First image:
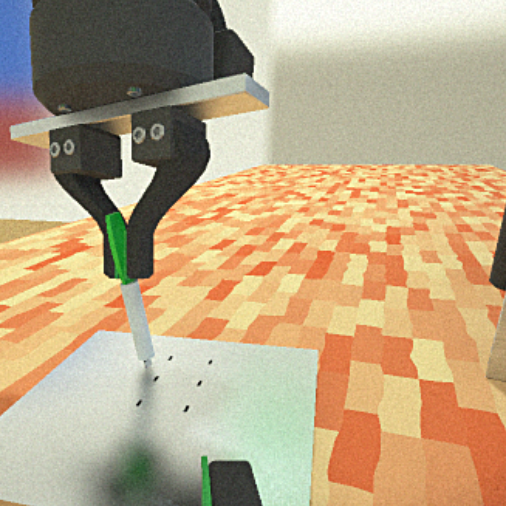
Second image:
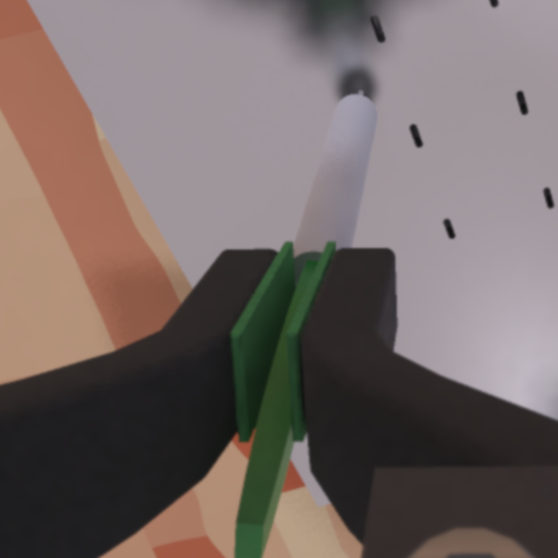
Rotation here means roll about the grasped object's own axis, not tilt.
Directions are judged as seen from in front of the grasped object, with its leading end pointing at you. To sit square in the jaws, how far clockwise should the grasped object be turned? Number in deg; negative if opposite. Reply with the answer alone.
+11

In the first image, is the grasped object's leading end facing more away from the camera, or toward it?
away

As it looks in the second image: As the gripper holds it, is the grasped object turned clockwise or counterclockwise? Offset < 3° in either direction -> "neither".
clockwise
